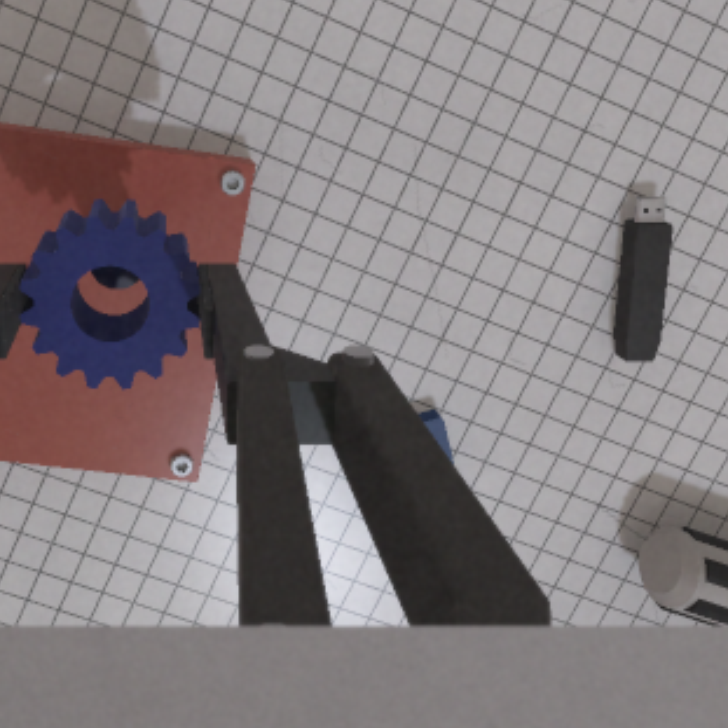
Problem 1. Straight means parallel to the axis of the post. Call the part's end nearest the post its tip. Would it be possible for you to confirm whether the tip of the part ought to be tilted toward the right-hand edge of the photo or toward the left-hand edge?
It ought to be tilted toward the left-hand edge.
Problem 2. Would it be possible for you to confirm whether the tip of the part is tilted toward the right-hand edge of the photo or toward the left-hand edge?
It is tilted toward the right-hand edge.
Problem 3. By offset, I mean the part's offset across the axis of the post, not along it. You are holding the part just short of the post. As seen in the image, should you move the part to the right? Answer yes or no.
Yes
